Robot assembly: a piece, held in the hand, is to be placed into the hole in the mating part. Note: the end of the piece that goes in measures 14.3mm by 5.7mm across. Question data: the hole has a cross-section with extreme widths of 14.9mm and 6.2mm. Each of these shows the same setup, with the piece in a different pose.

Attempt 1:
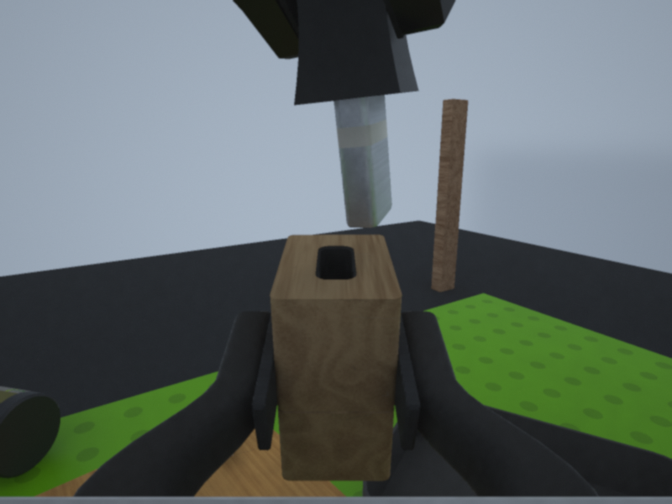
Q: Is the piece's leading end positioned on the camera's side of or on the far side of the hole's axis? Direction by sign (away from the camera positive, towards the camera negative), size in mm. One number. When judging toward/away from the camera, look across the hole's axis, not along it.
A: 3.4

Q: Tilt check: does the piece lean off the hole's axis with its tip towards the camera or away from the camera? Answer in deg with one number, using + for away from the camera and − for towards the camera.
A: -2

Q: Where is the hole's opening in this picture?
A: (335, 261)

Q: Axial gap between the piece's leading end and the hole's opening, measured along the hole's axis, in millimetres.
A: 7.6 mm

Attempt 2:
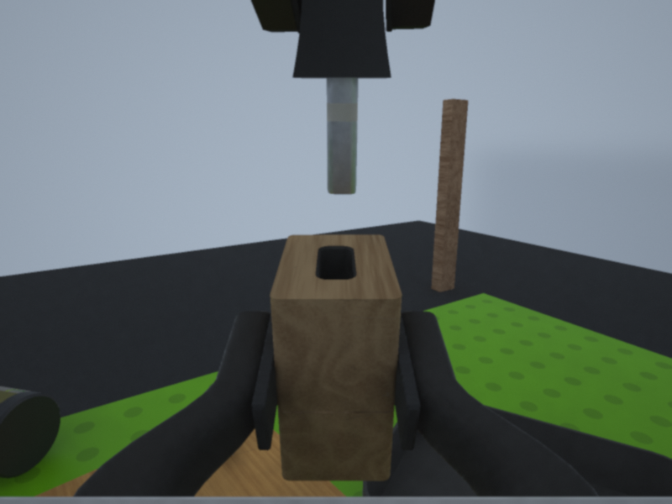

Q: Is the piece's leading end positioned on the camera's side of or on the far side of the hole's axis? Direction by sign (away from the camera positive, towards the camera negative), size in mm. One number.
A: 14.9

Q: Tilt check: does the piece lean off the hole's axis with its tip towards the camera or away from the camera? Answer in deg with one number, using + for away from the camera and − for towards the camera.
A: 0

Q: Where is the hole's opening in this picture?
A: (335, 261)

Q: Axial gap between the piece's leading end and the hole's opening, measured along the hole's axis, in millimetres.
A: 10.6 mm

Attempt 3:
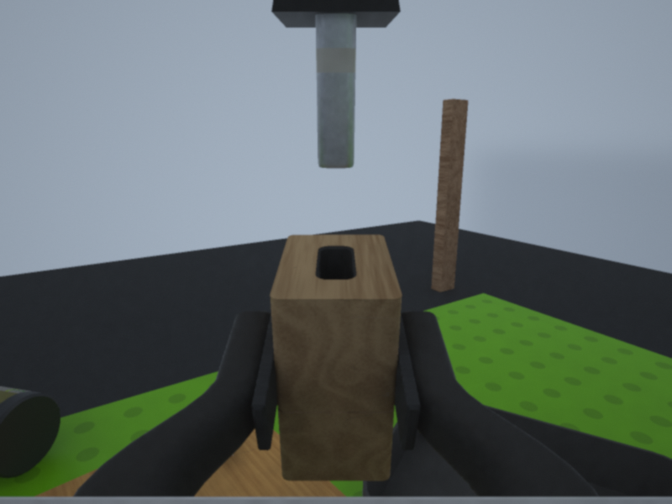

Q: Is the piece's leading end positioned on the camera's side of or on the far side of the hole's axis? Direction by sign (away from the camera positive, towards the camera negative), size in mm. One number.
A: 0.0

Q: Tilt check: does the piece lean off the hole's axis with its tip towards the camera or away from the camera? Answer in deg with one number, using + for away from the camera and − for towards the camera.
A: 0

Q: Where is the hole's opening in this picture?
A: (335, 261)

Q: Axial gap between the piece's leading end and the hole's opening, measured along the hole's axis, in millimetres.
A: 18.5 mm

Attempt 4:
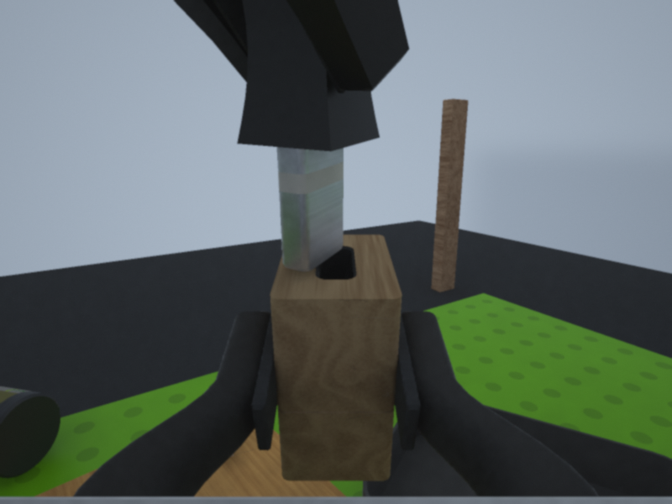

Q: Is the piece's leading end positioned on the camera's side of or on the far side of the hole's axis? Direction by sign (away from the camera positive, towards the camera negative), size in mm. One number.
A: 0.2

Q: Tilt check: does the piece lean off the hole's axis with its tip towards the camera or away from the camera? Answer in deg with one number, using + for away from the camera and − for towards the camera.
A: 0

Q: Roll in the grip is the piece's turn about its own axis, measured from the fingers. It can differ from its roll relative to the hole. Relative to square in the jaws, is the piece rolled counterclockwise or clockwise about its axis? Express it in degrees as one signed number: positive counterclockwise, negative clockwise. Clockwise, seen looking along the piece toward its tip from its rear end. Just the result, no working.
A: 22

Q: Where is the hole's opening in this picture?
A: (335, 261)

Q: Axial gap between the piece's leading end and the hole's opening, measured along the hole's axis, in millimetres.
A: 0.9 mm

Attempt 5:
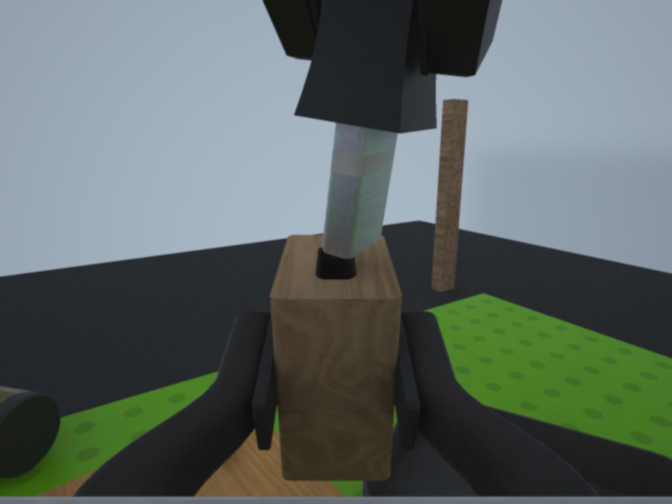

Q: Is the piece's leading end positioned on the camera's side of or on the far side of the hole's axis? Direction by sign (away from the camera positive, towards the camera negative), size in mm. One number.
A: -2.2

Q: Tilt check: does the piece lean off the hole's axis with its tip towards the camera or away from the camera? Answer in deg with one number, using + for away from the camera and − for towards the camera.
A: 0

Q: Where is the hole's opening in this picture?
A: (335, 261)

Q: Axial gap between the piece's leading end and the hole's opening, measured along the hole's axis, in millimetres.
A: 4.2 mm

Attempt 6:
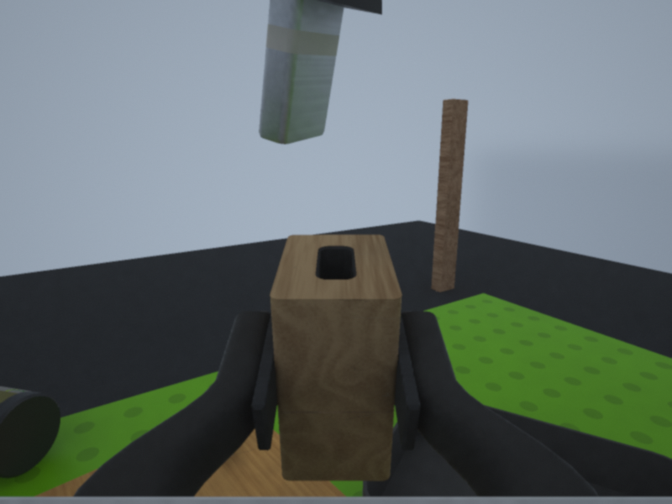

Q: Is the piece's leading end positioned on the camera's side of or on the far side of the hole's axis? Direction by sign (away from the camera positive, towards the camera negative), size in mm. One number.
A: 5.2

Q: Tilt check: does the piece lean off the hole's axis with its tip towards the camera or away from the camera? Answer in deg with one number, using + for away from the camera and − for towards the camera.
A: 7

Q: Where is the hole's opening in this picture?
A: (335, 261)

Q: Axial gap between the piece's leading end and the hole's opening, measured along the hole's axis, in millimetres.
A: 22.1 mm

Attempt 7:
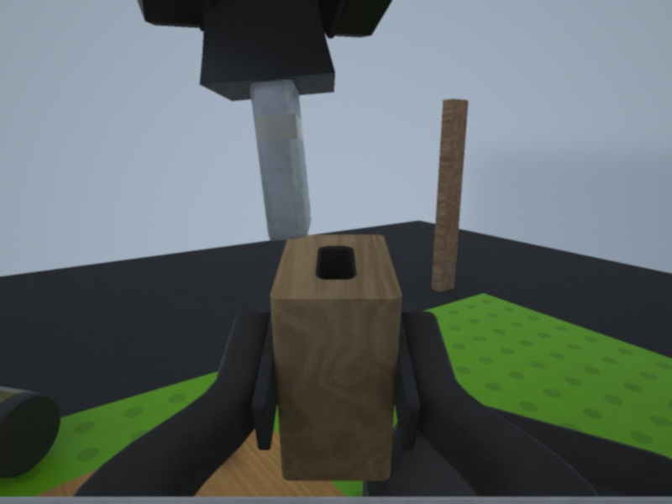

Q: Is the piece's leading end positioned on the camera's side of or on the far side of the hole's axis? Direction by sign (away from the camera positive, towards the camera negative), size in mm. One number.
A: -9.3

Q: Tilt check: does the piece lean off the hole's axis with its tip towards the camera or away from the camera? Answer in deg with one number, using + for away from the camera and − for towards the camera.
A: -9

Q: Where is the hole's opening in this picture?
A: (335, 261)

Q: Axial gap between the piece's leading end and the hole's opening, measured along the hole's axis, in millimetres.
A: 9.3 mm

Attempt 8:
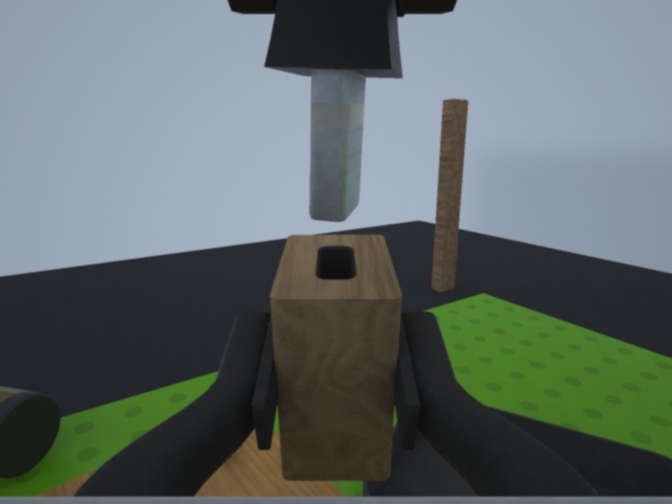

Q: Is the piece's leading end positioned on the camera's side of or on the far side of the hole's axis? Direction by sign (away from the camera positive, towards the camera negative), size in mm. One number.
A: -5.0

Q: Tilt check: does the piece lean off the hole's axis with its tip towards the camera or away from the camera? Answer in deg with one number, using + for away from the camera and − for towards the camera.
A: -3

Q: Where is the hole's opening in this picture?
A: (335, 261)

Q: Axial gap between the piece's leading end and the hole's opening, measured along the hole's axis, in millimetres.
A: 11.2 mm
